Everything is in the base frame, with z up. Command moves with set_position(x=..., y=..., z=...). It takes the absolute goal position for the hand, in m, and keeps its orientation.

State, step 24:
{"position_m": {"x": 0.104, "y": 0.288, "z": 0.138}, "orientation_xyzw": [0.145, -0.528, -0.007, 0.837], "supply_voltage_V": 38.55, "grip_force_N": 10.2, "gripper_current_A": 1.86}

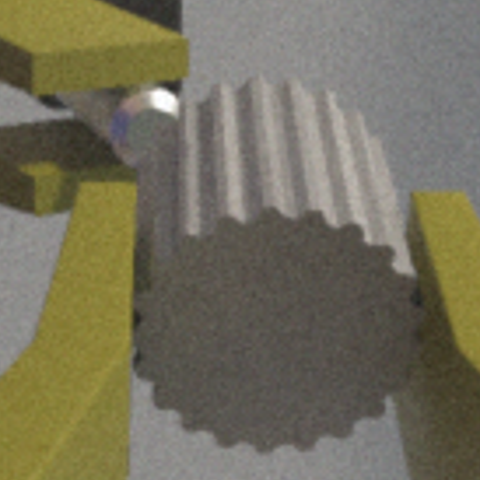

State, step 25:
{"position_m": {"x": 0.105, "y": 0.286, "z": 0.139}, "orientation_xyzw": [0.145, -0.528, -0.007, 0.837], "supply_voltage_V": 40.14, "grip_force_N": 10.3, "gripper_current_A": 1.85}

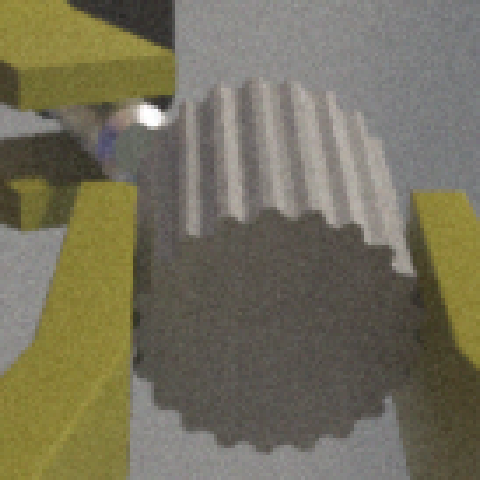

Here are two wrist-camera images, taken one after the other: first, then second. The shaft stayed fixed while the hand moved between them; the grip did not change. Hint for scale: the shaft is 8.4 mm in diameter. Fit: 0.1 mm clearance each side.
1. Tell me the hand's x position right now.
0.105
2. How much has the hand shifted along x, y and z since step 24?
{"x": 0.001, "y": -0.002, "z": 0.001}
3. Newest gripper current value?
1.85 A
